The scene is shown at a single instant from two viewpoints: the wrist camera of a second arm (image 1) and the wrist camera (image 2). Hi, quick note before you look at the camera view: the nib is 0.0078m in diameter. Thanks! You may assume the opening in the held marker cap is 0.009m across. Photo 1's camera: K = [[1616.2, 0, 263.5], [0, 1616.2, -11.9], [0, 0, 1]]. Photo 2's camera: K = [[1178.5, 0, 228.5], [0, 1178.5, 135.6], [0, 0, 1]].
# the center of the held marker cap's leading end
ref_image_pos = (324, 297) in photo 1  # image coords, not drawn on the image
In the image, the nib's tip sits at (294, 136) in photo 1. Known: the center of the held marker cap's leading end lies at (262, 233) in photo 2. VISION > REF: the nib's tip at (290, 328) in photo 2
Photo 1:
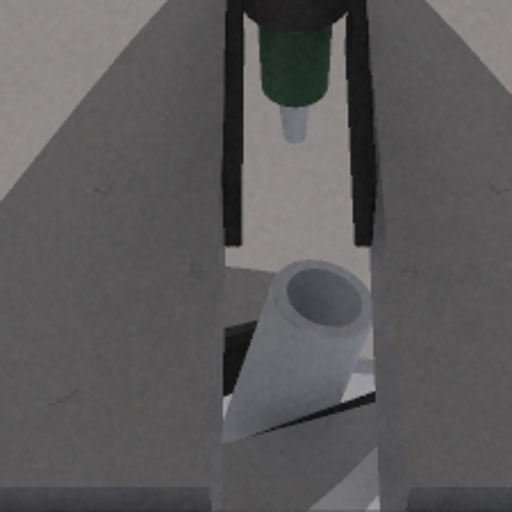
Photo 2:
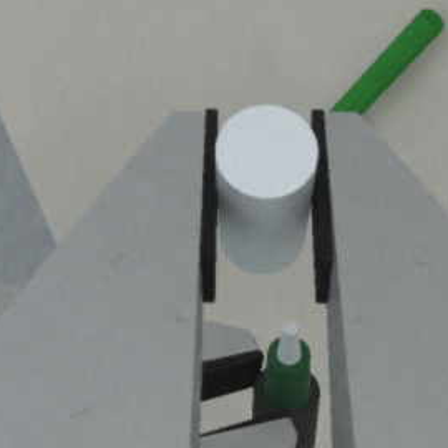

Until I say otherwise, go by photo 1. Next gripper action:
Tilt the held marker cap's tail end 15 degrees to the right and 6 degrees away from the viewer, pivoting on its leading end. Shift the held marker cap 0.004 m to the left and 0.004 m away from the viewer. Then push it straight on.
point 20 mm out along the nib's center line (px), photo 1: (294, 258)
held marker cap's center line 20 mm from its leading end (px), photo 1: (280, 411)
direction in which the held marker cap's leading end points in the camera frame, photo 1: [0.25, -0.80, -0.55]
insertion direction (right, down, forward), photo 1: [-0.01, -0.76, -0.65]
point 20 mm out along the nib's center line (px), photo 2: (295, 254)
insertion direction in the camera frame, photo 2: [0.00, 0.66, 0.75]
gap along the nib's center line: 0.022 m
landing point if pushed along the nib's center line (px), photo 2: (259, 318)
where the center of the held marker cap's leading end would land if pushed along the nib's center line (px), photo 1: (327, 161)
